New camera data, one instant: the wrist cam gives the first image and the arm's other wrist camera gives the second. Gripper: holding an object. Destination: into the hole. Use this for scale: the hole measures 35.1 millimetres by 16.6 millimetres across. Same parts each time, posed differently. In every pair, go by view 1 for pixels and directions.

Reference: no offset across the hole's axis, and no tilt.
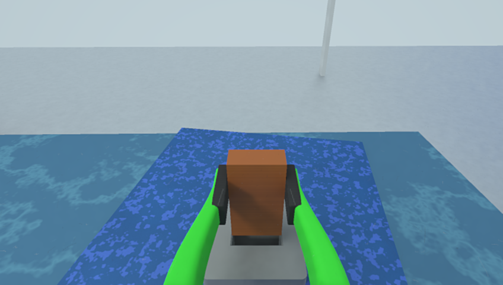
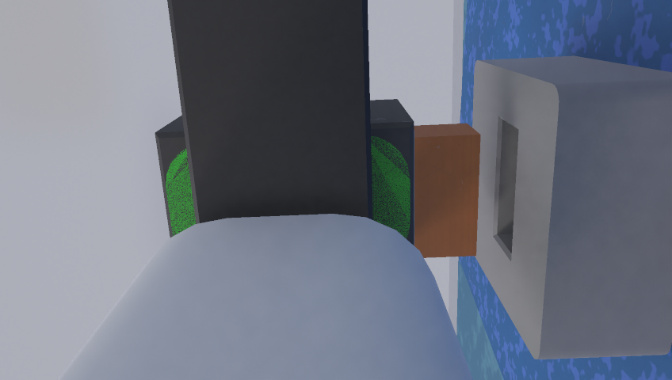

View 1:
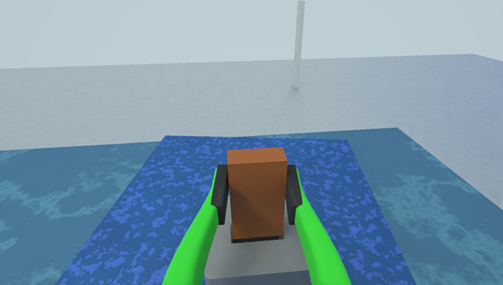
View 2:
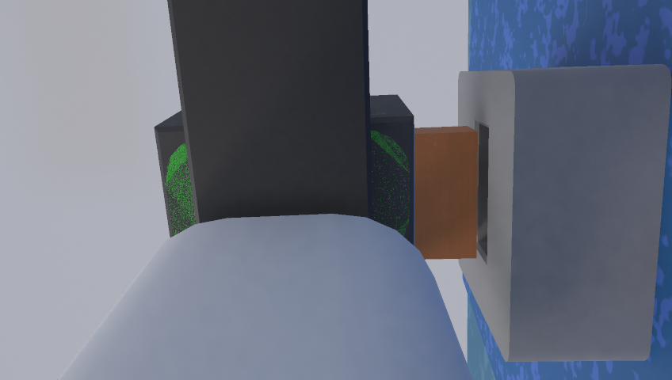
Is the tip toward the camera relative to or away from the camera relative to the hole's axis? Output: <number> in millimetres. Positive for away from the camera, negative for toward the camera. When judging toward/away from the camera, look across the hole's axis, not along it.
0.0

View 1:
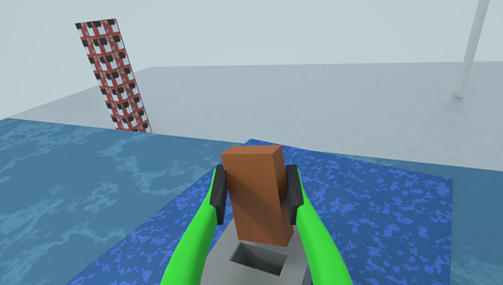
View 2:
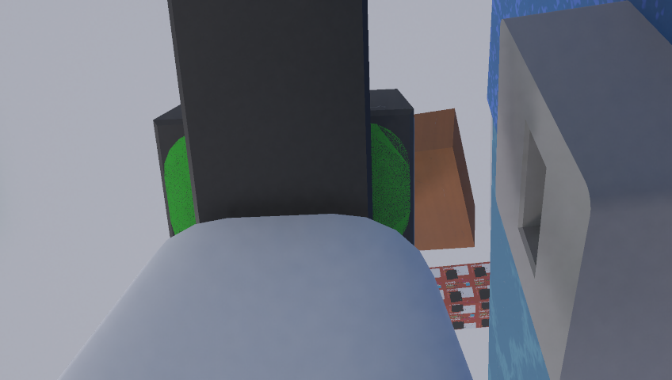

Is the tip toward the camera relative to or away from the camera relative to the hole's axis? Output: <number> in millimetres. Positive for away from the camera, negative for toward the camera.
3.7

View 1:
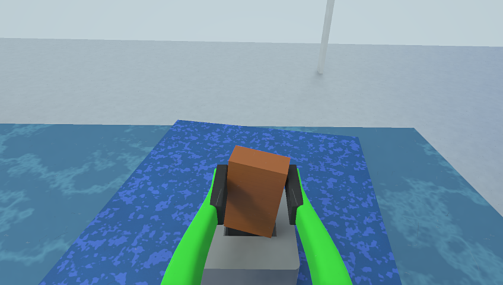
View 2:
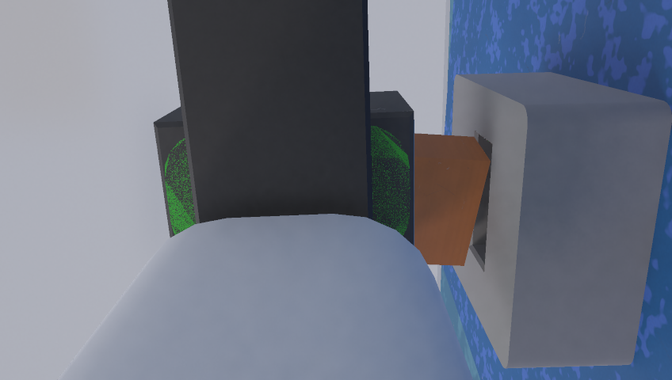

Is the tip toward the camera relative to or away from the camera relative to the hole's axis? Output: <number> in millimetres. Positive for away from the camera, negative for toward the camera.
-0.3

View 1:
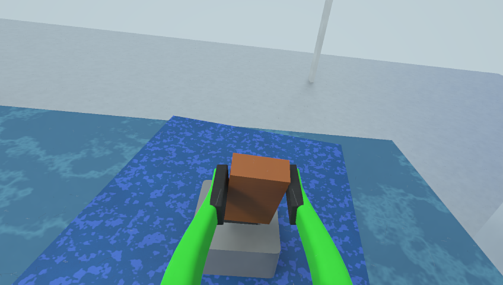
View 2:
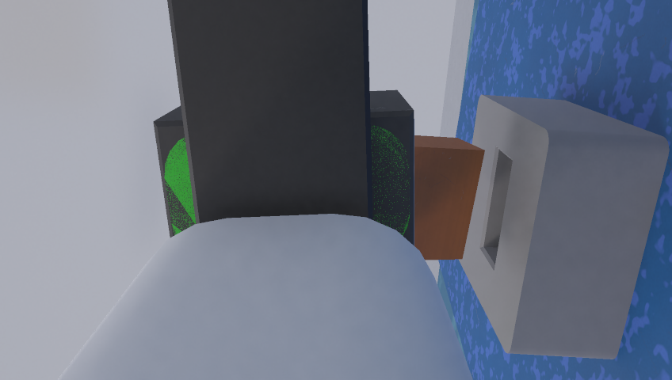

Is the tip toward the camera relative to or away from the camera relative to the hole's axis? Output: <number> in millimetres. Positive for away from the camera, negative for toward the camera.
-10.1

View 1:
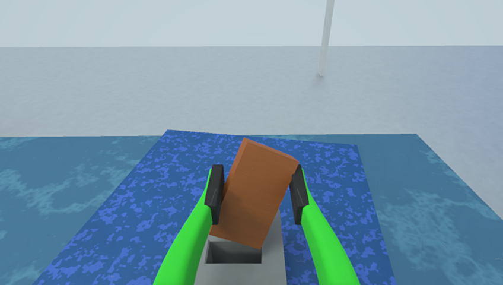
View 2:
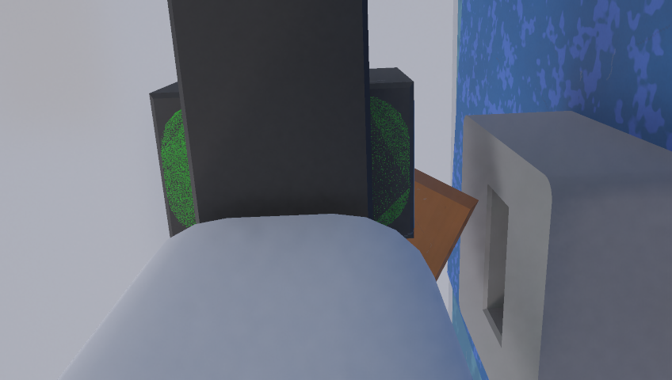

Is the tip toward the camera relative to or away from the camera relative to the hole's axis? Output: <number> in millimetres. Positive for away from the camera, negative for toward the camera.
2.7
